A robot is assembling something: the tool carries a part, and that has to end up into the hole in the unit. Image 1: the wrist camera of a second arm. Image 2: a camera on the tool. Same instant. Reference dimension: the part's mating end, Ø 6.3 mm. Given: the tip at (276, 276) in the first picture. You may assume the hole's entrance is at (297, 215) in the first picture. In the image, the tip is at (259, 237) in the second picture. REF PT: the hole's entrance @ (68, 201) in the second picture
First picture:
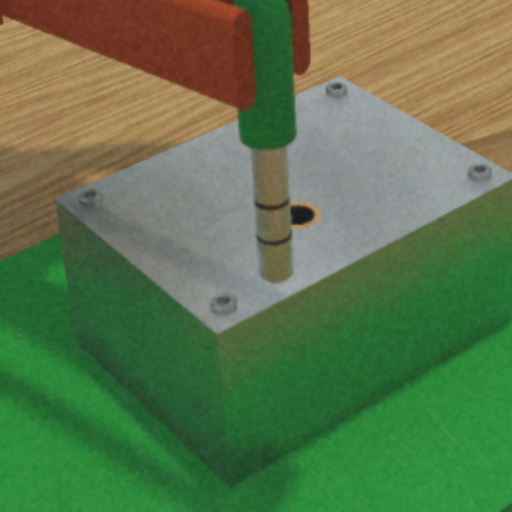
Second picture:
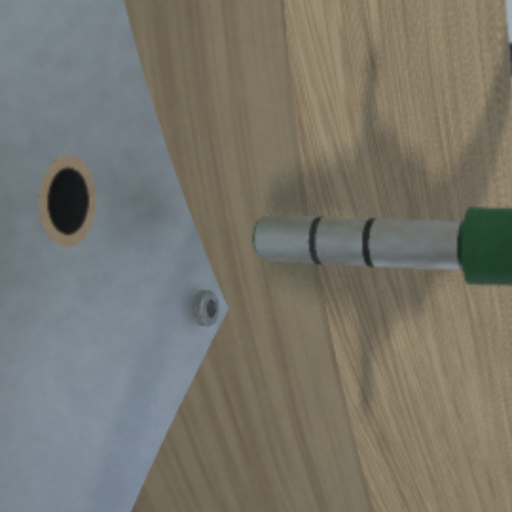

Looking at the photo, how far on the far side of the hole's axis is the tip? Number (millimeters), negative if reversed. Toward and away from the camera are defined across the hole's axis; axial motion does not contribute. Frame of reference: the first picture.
-30.8
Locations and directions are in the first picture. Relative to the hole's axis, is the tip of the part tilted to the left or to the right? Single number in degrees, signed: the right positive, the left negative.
0.0
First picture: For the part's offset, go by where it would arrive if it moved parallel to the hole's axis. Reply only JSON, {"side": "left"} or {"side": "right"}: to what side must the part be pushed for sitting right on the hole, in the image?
{"side": "right"}
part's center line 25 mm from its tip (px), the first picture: (269, 159)
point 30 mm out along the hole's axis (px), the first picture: (291, 86)
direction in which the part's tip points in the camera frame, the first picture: [0.03, 0.89, 0.45]
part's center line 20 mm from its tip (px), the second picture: (394, 243)
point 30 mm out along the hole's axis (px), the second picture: (314, 213)
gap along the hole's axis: 8.3 mm
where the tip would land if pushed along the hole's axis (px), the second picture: (209, 234)
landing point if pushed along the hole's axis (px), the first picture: (278, 312)
